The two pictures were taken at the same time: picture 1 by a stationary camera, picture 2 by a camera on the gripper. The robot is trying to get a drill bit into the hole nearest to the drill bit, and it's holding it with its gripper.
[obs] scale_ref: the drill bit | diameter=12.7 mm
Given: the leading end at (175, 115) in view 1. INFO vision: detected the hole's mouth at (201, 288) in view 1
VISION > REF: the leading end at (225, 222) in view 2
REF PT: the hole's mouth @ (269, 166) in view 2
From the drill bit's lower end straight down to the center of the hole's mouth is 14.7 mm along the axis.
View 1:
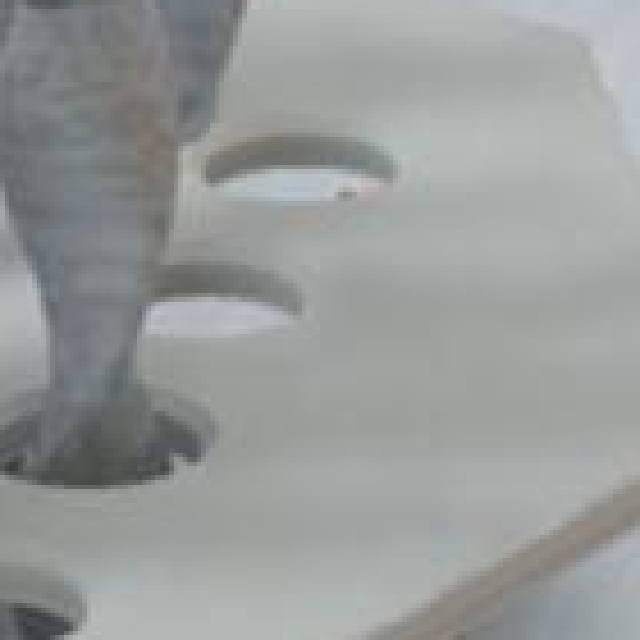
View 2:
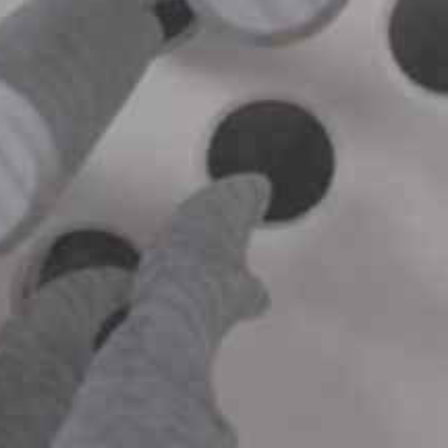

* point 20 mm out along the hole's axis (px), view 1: (196, 24)
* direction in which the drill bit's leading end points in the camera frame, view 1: [0.02, 0.90, 0.44]
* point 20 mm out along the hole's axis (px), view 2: (254, 217)
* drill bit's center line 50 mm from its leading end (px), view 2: (161, 410)
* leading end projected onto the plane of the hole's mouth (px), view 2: (238, 184)
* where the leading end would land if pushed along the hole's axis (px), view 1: (180, 309)
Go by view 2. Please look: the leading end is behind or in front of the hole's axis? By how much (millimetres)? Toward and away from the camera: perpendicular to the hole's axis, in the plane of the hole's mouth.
behind, 3 mm
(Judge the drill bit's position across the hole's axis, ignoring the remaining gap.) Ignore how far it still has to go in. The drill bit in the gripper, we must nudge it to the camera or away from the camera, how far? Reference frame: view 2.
To the camera, 3 mm.
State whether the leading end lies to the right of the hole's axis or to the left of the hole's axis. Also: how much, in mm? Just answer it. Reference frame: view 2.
left, 3 mm
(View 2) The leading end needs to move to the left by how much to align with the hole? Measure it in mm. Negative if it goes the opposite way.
-3
